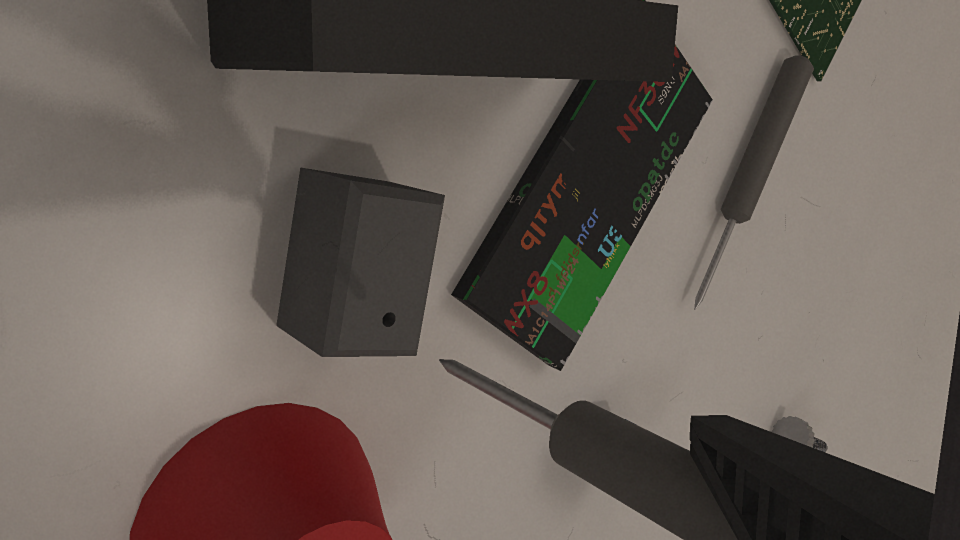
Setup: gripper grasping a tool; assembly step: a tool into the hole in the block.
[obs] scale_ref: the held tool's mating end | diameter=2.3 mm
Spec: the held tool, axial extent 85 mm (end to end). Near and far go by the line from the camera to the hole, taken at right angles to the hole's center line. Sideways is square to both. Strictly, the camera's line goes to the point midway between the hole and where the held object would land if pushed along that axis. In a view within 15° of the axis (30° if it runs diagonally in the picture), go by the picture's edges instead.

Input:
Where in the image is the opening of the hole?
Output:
(389, 319)

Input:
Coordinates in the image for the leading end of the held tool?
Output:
(439, 360)

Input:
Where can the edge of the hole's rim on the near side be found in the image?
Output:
(383, 316)

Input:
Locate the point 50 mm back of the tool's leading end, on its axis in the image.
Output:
(684, 492)

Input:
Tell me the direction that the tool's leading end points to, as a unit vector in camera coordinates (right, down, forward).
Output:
[-0.61, -0.21, 0.77]

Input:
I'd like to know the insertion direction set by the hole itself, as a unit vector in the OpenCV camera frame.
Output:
[-0.61, -0.21, 0.77]

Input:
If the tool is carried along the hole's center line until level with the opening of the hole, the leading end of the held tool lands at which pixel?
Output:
(384, 329)

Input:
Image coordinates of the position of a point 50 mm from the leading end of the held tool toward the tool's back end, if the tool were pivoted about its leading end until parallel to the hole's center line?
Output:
(684, 492)

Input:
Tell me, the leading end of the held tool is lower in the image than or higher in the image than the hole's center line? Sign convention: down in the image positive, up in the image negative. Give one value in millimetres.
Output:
+2.1

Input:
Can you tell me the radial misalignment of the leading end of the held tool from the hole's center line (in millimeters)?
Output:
2.1 mm
